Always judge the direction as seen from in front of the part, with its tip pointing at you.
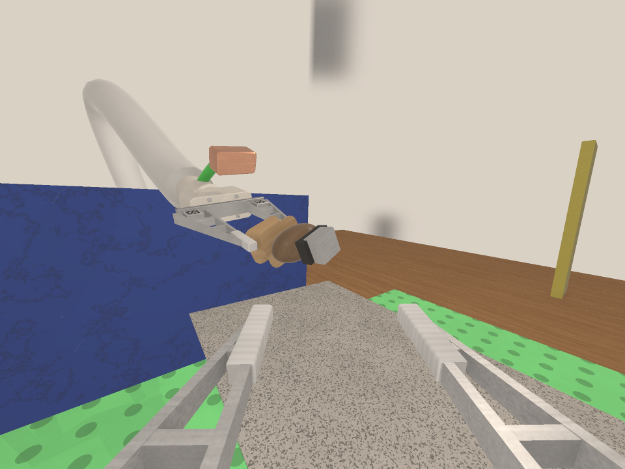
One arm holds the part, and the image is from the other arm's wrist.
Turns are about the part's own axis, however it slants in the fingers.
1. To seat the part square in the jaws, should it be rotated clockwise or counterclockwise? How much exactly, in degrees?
Clockwise, 15.6°

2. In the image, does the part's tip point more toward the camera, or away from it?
Toward

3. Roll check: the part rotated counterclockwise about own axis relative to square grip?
Yes
